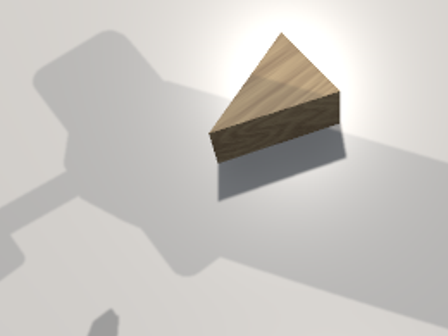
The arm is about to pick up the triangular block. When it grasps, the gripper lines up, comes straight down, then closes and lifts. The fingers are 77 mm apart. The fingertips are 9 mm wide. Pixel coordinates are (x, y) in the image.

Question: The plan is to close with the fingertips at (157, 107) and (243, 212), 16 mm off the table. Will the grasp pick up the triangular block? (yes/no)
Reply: no
